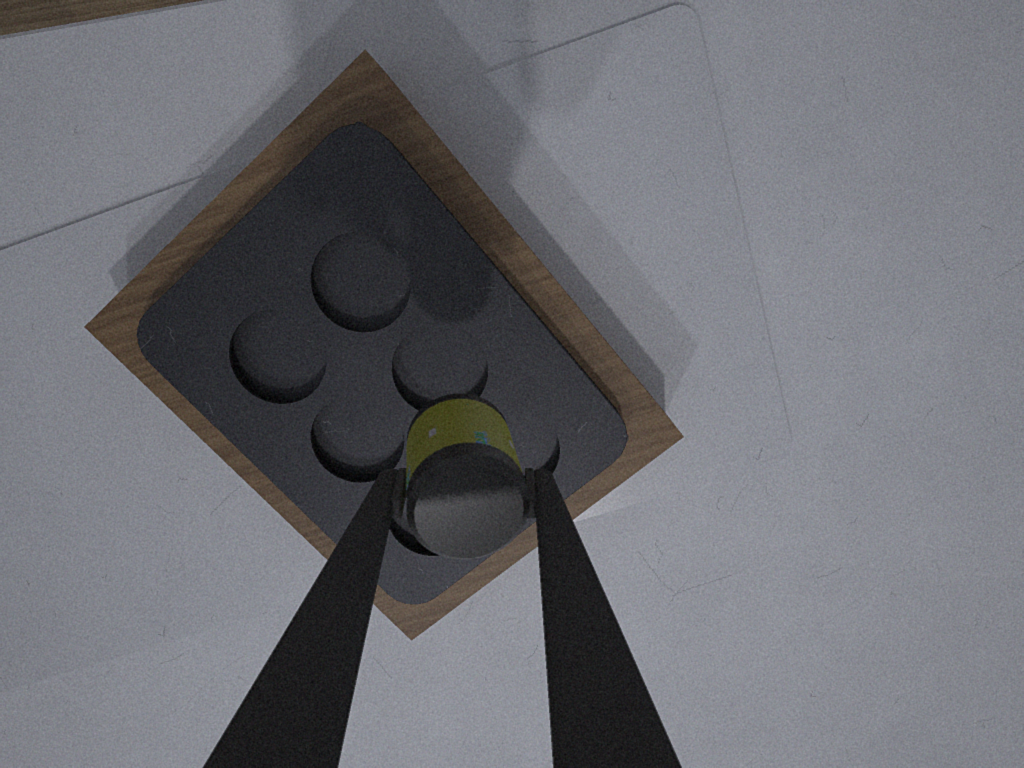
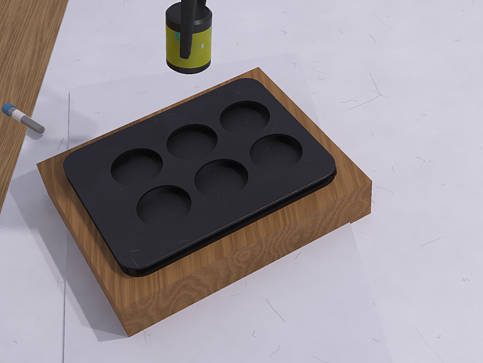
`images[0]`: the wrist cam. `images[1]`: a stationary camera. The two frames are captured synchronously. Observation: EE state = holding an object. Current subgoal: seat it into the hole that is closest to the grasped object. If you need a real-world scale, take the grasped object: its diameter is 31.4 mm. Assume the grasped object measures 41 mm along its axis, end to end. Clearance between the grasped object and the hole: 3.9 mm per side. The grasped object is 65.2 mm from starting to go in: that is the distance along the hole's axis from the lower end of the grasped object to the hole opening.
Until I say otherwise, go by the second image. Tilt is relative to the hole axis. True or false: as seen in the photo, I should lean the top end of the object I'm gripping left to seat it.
True
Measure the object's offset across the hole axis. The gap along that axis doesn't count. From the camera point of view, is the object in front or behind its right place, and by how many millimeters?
Behind, 9.4 mm
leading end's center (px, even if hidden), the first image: (458, 437)
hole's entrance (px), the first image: (439, 370)
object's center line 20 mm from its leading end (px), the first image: (463, 470)
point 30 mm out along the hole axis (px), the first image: (432, 391)
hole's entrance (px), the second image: (191, 141)
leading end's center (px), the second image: (188, 63)
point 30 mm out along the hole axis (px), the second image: (186, 111)
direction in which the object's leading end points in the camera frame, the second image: [-0.06, 0.76, 0.65]
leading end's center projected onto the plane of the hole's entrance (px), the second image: (200, 131)
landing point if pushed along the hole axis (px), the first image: (468, 380)
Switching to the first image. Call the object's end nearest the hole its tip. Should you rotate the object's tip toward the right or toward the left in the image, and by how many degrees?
Toward the right, 9°
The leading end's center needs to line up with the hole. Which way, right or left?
left
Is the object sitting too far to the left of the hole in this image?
No
